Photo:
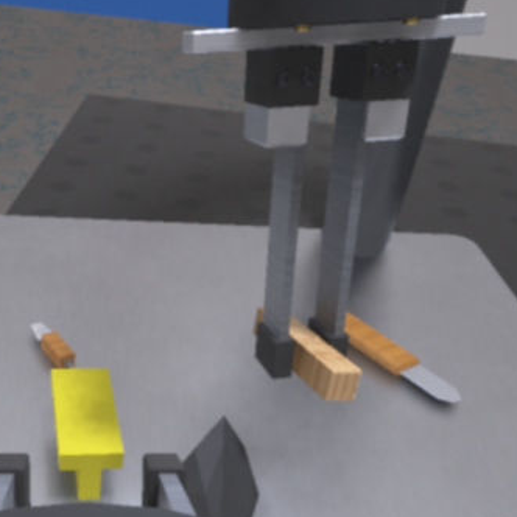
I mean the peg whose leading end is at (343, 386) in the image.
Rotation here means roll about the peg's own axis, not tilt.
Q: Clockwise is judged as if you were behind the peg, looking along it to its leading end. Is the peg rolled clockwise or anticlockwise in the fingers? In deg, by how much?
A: anticlockwise, 8 degrees
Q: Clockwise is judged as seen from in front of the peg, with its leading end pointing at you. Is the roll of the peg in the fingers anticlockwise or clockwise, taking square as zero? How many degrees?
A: clockwise, 8 degrees
